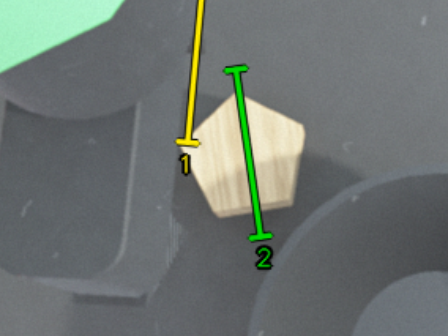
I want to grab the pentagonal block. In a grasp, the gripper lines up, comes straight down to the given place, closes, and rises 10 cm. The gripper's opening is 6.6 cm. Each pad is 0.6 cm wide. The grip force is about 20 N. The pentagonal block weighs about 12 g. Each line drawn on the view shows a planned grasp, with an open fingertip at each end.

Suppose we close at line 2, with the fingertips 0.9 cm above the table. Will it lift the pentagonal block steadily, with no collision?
Yes.
